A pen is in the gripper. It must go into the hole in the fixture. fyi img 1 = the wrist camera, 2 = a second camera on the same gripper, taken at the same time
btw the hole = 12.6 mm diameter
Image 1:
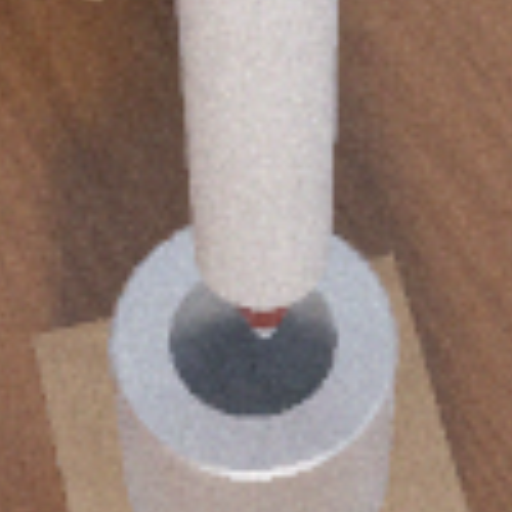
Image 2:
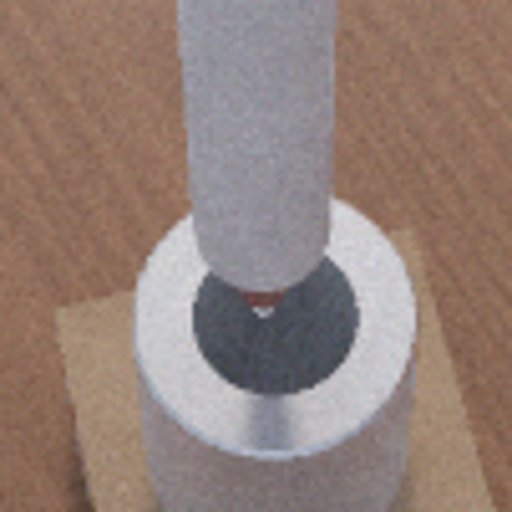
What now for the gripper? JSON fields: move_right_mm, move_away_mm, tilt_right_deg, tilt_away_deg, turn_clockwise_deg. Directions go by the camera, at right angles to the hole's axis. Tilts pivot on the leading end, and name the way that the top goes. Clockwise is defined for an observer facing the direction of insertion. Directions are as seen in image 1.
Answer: {"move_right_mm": -0.8, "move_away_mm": -0.1, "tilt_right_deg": 0, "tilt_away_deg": 0, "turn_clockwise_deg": 0}
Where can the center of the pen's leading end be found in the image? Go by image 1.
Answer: (264,332)
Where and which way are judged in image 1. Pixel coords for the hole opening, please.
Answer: (253,339)
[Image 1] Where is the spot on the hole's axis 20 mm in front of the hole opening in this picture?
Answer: (249,221)
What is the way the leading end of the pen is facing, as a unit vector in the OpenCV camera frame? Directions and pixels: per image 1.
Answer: [-0.02, 0.52, 0.85]
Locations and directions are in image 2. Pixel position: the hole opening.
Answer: (275,316)
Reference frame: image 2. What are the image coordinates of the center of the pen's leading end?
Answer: (264,311)
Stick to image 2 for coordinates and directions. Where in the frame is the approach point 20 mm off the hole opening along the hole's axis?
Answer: (274,201)
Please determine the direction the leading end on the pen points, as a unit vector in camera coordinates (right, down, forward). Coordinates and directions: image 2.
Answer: [-0.02, 0.52, 0.85]
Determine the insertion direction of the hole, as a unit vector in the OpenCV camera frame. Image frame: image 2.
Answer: [-0.02, 0.52, 0.85]
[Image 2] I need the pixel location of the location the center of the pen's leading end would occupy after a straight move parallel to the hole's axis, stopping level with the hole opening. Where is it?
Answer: (264,317)
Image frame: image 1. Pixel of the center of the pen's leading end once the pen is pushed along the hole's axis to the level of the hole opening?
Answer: (264,338)
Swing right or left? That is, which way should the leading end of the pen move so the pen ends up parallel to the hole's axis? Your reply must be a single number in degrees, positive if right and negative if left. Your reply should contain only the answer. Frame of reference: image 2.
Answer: 0
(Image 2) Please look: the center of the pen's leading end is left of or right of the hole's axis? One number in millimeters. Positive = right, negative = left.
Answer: -0.8
